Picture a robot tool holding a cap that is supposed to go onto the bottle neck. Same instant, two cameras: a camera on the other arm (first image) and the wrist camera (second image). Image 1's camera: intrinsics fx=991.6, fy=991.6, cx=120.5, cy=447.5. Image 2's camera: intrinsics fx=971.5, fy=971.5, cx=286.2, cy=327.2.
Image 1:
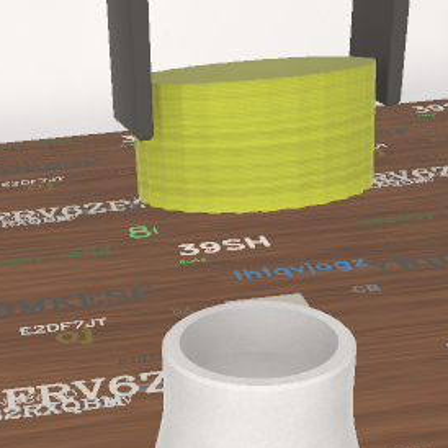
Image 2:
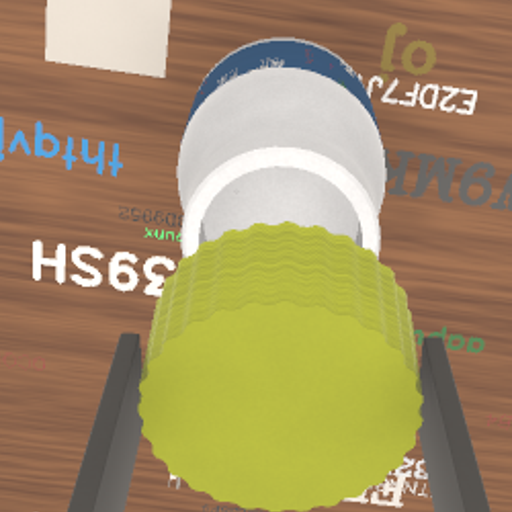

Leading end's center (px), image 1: (254, 187)
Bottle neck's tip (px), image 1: (258, 340)
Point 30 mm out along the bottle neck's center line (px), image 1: (260, 218)
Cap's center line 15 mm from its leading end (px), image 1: (252, 116)
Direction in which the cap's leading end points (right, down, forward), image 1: [0.08, 0.90, 0.42]
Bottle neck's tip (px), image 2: (280, 244)
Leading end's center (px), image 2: (282, 331)
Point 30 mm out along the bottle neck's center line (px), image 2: (279, 306)
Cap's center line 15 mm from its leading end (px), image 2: (281, 381)
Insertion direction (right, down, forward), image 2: [0.00, -0.49, 0.87]
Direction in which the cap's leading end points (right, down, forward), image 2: [0.02, -0.61, 0.79]
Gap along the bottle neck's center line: 36.3 mm
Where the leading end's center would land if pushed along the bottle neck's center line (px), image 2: (283, 252)
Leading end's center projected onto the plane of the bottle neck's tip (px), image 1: (252, 336)

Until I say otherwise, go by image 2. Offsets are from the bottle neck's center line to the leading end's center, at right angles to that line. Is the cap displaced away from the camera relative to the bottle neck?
Yes

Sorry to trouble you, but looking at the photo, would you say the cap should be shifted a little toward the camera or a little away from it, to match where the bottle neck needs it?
toward

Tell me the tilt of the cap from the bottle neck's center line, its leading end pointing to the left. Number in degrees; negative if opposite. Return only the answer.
-0.9

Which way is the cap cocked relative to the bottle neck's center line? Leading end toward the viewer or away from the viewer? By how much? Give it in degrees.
Toward, 8.3°
